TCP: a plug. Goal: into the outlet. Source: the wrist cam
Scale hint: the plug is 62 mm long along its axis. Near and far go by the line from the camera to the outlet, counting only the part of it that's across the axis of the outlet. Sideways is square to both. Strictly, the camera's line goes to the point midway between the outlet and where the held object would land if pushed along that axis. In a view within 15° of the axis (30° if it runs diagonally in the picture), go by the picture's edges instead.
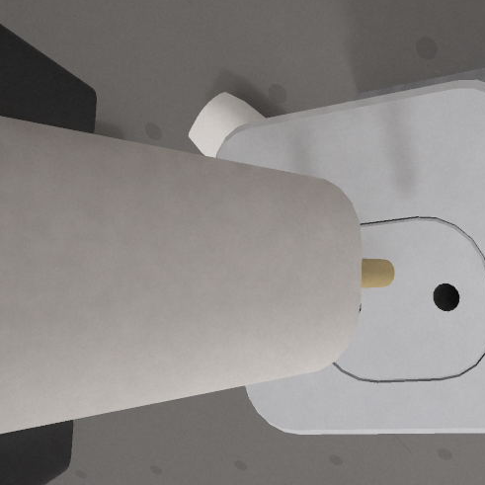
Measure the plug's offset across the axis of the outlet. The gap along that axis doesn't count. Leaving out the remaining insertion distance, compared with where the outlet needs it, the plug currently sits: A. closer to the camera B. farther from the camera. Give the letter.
B
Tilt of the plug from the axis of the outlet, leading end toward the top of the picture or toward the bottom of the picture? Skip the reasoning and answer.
Down
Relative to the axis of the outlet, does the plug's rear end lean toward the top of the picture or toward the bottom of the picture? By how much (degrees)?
14 degrees up
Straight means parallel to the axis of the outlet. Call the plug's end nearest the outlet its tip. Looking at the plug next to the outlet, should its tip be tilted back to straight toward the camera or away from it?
Its tip should be tilted back away from the camera.
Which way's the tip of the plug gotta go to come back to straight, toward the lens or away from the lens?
Away
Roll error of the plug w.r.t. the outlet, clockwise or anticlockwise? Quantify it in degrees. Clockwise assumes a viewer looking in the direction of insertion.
4 degrees clockwise
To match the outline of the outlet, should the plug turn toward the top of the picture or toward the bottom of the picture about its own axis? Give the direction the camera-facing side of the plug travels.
Up
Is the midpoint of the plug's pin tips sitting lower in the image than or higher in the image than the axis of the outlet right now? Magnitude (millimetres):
8 mm higher
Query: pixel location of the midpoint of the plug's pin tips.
(338, 273)
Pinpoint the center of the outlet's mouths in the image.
(396, 301)
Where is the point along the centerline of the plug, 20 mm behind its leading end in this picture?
(241, 273)
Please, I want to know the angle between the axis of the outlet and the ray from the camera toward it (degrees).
28
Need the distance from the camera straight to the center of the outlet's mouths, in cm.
11.2 cm
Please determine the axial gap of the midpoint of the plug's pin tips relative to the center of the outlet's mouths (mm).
9
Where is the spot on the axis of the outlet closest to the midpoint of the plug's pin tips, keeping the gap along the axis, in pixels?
(373, 314)
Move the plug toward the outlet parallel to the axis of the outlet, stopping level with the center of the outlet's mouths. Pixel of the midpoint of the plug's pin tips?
(363, 263)
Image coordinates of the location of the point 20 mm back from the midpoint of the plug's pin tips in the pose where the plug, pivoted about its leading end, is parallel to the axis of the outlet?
(262, 301)
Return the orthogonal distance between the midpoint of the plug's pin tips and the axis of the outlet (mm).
9
